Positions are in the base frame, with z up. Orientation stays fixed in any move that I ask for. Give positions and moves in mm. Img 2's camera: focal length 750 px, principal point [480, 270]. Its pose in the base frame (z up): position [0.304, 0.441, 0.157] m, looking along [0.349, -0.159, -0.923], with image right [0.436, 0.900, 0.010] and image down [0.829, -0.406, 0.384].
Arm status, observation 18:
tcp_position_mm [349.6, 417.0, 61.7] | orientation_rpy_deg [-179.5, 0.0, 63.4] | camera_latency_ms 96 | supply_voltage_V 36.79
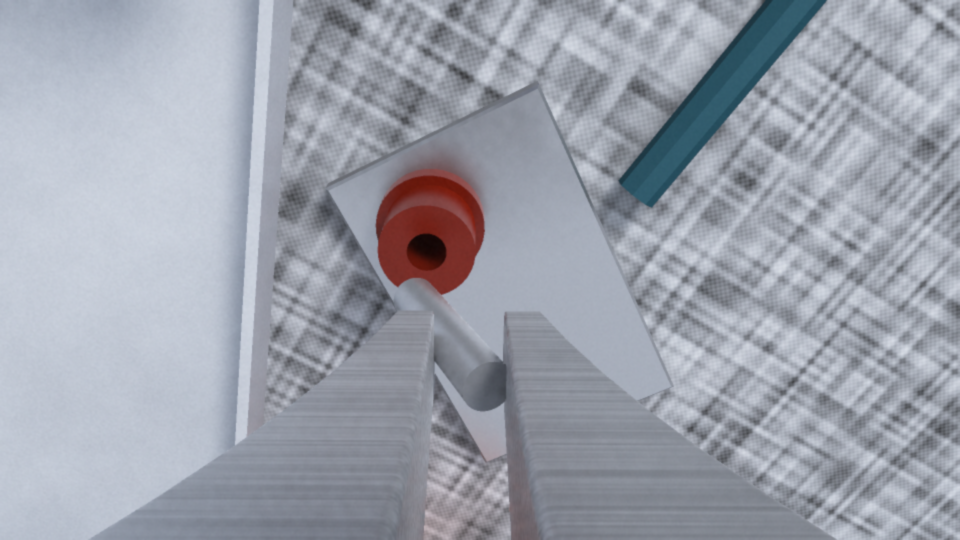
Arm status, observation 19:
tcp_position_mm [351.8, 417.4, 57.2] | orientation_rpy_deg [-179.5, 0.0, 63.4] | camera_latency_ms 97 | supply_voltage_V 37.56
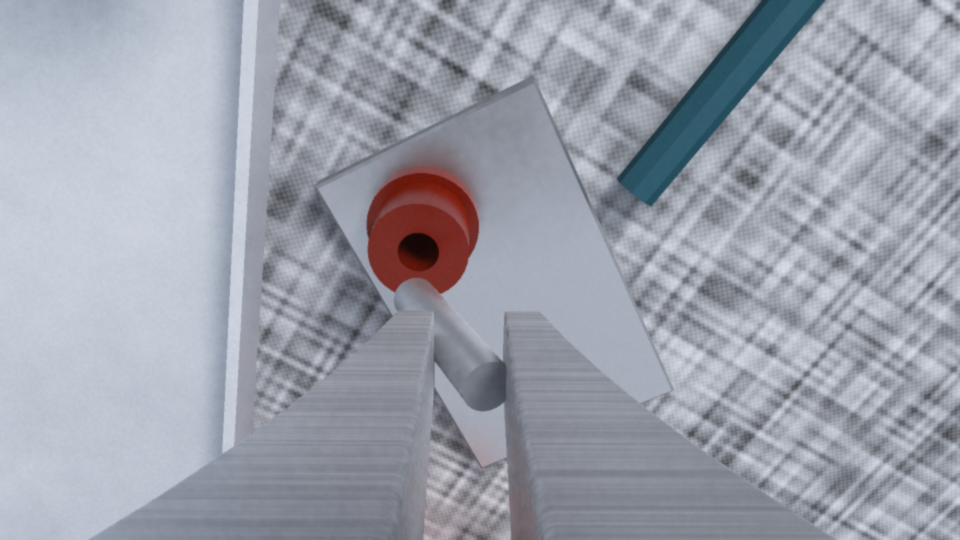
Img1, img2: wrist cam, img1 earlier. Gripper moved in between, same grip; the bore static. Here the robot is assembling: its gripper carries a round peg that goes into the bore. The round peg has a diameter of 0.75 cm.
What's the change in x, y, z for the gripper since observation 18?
[2.2, 0.4, -4.5]

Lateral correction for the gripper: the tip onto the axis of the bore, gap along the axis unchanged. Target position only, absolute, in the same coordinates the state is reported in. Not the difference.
[348.7, 418.8, 57.2]

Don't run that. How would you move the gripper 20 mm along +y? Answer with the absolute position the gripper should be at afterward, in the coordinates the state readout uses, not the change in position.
[351.8, 437.4, 57.2]
